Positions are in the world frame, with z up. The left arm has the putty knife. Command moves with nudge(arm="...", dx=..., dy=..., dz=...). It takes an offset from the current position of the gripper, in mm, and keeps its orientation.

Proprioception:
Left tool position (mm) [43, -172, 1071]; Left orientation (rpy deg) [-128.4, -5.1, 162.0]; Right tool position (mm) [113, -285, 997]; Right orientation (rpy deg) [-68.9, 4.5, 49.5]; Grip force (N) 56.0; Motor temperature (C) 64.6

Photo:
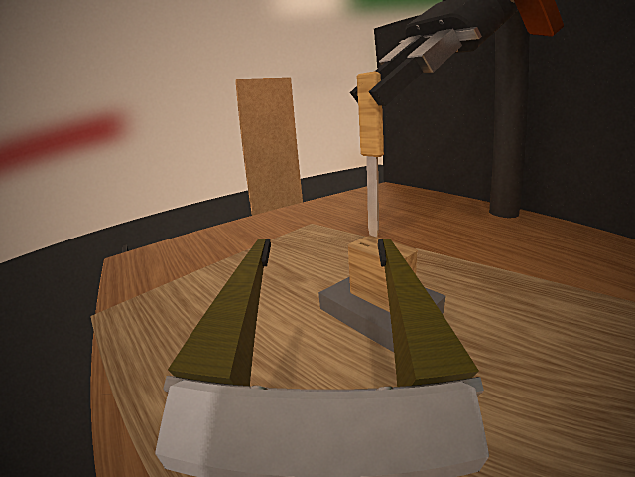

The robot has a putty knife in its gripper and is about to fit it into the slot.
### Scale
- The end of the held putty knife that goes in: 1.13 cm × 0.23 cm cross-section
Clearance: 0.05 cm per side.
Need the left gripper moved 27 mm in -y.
nudge(arm="left", dx=0, dy=-27, dz=0)
